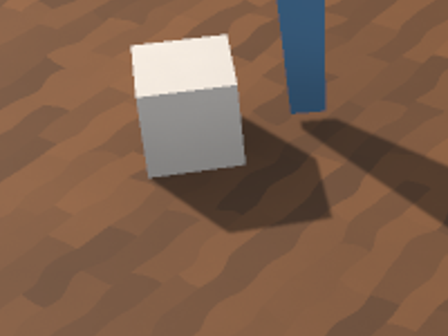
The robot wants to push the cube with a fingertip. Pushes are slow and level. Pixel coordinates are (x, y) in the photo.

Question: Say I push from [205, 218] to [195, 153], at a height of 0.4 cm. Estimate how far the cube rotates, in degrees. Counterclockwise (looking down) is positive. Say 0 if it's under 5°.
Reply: 0
